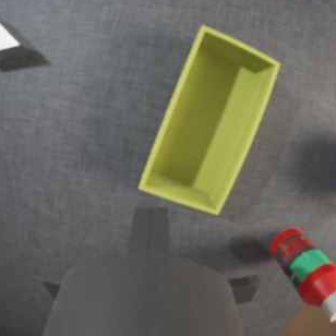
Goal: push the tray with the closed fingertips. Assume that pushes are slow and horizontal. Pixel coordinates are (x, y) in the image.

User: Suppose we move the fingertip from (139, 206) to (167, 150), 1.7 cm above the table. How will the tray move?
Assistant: It slides, and turns clockwise by about 5° (seen from above).
